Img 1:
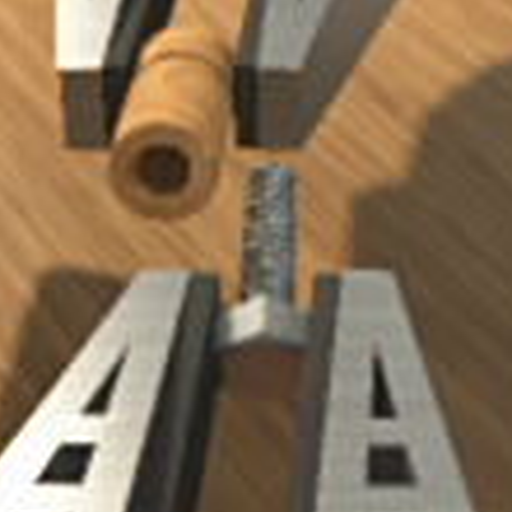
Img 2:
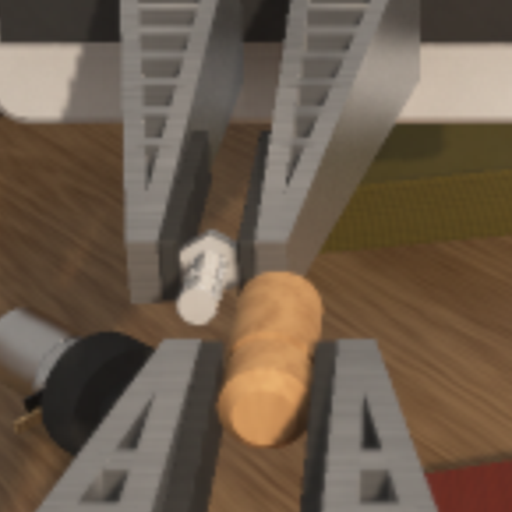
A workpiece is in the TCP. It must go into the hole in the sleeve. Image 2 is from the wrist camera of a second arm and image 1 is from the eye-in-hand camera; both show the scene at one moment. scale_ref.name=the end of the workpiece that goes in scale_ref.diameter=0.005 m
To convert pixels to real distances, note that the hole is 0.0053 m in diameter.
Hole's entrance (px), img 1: (162, 173)
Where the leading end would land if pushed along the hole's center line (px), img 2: (196, 309)
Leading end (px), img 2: (197, 306)
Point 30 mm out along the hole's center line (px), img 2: (295, 200)
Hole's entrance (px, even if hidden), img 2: (280, 307)
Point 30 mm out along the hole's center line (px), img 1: (114, 351)
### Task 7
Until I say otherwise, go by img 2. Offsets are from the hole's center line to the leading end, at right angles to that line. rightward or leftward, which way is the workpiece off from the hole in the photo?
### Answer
leftward
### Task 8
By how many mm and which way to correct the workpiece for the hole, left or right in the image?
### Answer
9.9 mm right
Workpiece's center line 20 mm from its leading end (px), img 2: (210, 266)
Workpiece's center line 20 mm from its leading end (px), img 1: (265, 338)
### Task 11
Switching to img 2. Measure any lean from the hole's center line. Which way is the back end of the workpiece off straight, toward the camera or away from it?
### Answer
Away from the camera, by 14°.
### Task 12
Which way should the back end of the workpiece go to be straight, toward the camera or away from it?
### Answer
Toward the camera, by 14°.
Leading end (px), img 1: (272, 180)
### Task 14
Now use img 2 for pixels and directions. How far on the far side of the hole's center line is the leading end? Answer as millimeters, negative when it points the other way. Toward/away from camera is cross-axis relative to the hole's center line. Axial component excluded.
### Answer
2.4
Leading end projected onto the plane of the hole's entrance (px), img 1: (272, 176)
